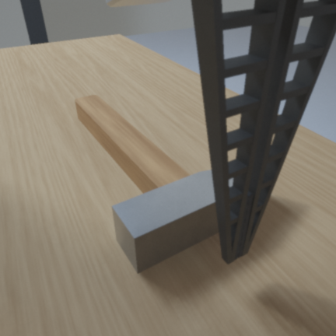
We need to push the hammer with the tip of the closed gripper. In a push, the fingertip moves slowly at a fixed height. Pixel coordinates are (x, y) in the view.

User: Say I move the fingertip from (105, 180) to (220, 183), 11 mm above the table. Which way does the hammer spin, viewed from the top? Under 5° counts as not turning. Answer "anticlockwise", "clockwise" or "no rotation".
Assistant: clockwise
